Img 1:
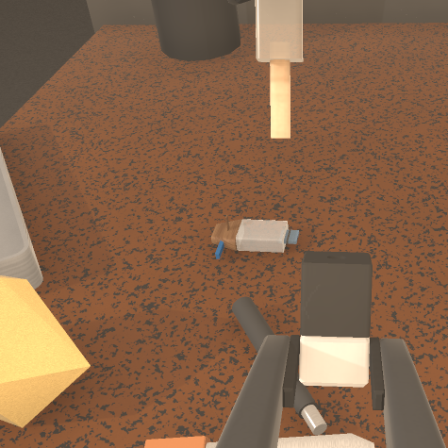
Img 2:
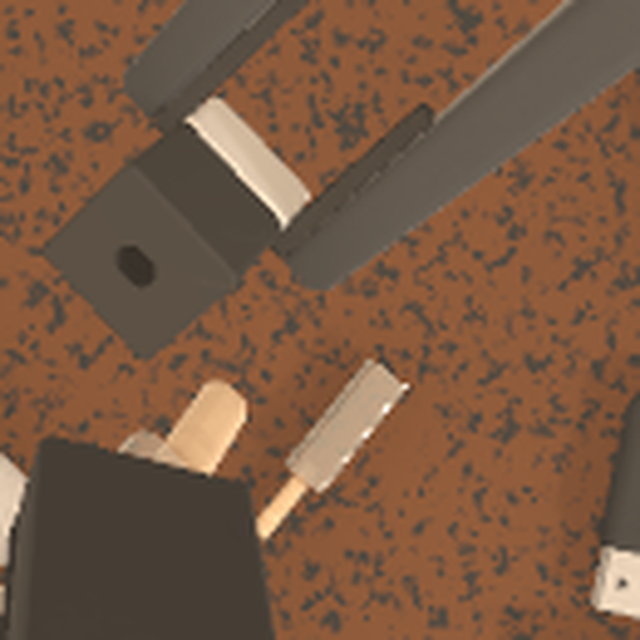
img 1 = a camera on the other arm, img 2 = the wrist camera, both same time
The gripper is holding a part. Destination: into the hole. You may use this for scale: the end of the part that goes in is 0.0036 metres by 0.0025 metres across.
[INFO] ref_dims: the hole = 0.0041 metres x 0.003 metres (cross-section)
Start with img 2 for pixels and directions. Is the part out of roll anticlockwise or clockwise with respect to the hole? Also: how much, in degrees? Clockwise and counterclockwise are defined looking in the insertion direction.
anticlockwise, 2°

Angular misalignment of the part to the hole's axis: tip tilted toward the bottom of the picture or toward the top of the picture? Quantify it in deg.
up, 1°

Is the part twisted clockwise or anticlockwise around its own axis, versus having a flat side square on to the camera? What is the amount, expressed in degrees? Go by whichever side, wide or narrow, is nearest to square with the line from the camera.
Unclear from this view: probably between 33° clockwise and 2° clockwise. I'd look again from closer, or from another side.
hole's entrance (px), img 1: [337, 257]
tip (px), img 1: [280, 138]
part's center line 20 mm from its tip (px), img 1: [279, 23]
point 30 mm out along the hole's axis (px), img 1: [341, 107]
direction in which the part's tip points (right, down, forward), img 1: [0.00, 0.99, 0.15]
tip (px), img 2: [224, 402]
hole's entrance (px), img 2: [135, 266]
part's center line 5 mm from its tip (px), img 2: [202, 436]
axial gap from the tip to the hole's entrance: 23.9 mm
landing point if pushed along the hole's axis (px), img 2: [313, 279]
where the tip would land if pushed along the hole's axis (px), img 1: [279, 268]
